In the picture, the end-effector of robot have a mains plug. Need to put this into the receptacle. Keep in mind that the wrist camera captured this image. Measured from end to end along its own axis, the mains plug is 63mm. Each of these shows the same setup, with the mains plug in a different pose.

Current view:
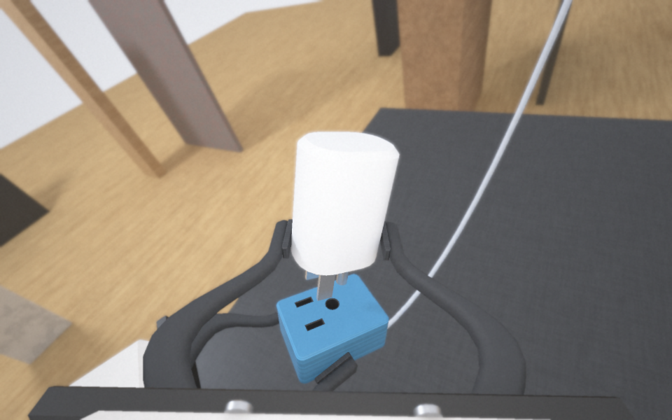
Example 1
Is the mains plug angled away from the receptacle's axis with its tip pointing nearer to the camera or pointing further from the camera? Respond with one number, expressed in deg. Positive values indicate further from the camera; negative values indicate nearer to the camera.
-6
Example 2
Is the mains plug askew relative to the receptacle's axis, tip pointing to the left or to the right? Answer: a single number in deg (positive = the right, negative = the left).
-7
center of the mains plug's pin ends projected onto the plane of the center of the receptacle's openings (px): [329, 302]

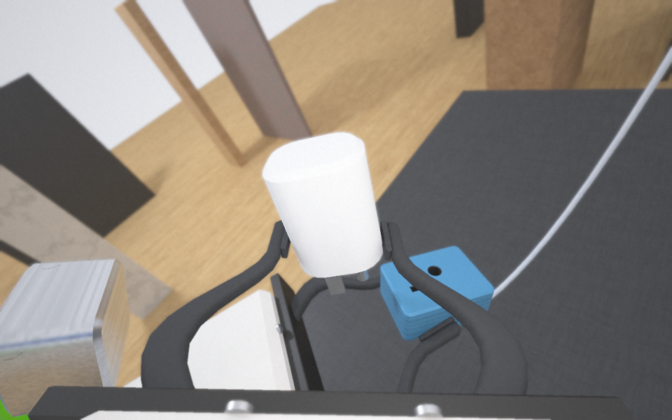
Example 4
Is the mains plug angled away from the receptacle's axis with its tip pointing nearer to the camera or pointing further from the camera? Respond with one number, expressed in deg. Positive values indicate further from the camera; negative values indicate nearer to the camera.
2
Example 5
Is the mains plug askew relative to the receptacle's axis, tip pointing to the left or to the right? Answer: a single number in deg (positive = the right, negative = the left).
8
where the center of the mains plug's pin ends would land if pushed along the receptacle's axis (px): [350, 289]

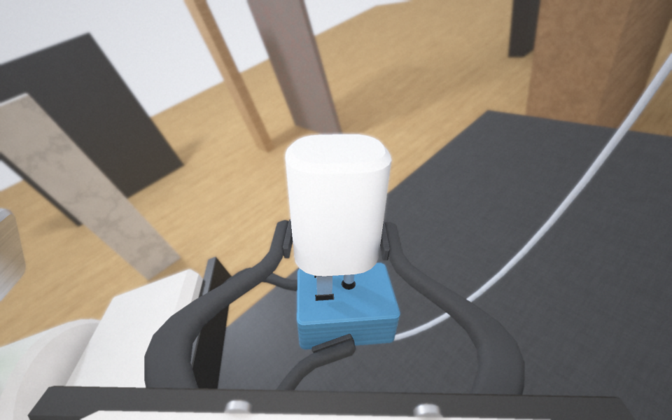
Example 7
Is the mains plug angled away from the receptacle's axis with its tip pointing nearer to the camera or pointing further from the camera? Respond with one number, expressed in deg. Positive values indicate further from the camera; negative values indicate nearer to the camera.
0
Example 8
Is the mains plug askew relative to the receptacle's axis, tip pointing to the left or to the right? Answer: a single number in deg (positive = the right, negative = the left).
0
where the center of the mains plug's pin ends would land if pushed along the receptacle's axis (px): [335, 284]

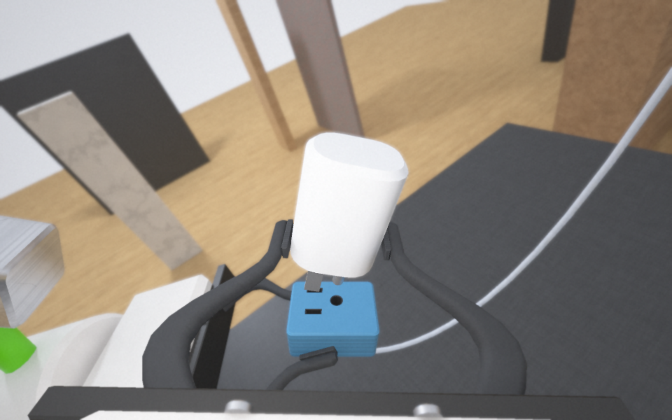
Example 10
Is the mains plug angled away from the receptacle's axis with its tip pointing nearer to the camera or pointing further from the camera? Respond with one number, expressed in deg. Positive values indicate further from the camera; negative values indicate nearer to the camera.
1
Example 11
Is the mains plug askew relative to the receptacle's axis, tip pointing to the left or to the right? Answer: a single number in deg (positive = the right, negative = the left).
-11
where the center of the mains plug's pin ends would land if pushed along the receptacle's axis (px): [324, 309]

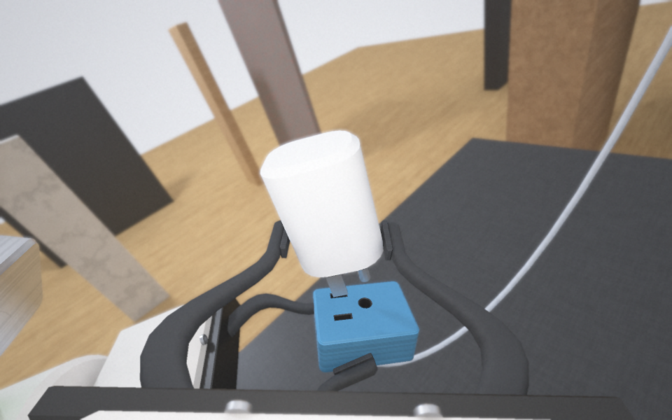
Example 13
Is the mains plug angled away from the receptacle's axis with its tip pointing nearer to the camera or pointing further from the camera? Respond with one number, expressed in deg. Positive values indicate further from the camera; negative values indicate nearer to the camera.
4
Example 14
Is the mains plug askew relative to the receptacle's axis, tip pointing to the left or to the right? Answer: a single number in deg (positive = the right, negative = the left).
15
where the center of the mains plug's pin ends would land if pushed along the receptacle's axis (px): [351, 301]

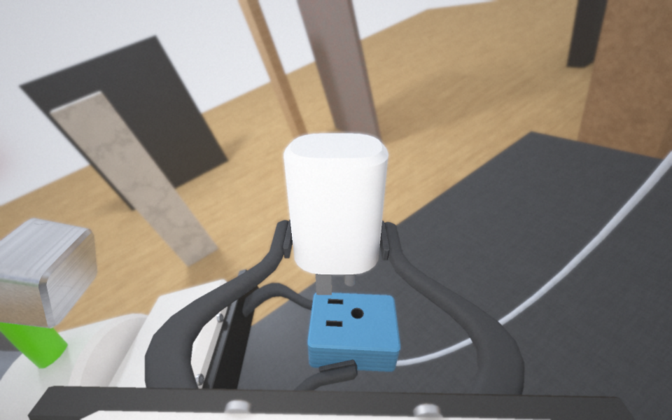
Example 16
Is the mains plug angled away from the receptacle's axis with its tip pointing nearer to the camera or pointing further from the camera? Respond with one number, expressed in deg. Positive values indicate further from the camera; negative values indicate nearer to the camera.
-3
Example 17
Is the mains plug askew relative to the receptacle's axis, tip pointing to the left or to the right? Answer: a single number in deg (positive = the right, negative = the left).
1
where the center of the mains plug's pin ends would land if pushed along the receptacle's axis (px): [335, 318]

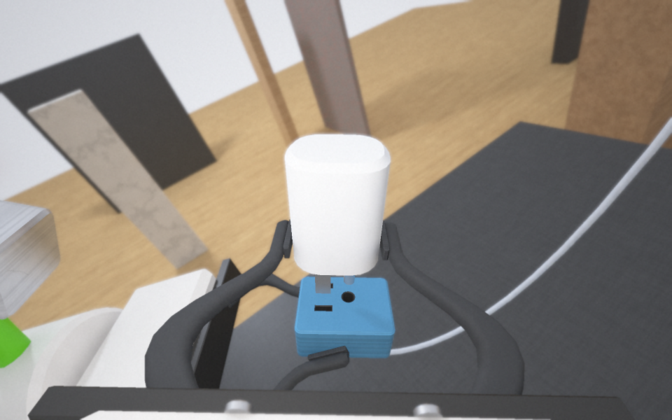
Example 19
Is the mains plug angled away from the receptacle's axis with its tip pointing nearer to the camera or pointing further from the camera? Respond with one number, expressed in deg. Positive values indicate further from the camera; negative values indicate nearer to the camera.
0
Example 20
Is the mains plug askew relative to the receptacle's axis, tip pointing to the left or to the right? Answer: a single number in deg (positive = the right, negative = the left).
0
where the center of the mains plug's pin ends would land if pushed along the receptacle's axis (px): [335, 296]
